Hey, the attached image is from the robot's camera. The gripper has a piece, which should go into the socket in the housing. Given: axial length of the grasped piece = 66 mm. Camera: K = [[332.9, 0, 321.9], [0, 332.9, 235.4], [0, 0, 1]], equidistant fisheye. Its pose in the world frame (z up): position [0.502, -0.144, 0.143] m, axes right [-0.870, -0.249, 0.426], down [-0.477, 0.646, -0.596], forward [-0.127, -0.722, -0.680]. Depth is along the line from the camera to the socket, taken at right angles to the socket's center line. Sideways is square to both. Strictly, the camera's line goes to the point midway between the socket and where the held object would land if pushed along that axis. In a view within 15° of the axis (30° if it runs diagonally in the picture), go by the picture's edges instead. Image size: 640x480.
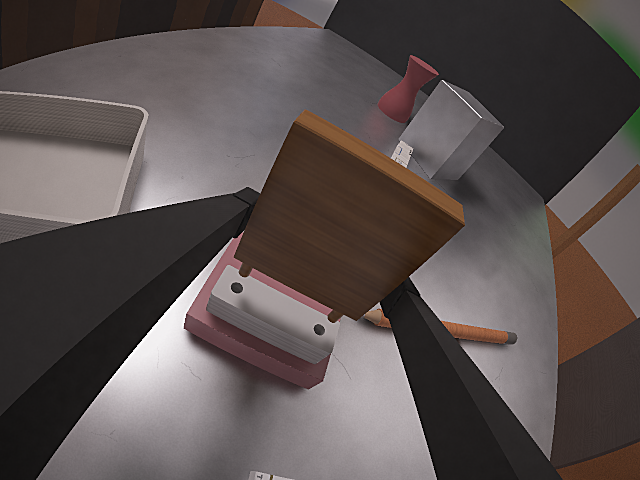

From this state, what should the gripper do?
It's lined up and straight, so guide it straight in.

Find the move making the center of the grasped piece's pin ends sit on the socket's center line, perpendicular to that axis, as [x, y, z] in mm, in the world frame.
[0.0, 0.0, 0.0]

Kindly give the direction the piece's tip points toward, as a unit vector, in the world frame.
[0.00, 0.00, -1.00]

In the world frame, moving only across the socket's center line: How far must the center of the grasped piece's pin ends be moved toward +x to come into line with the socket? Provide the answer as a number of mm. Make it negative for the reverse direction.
0

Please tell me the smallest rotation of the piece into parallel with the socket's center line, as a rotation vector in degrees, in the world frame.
[0, 0, 0]
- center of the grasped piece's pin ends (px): [288, 296]
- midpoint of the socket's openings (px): [278, 309]
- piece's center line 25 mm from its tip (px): [316, 260]
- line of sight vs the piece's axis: 35.2 degrees
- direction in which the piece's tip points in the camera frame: [-0.43, 0.60, 0.68]
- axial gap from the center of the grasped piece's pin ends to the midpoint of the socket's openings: 11 mm
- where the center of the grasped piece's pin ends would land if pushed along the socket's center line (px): [278, 309]
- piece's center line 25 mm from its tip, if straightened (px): [316, 260]
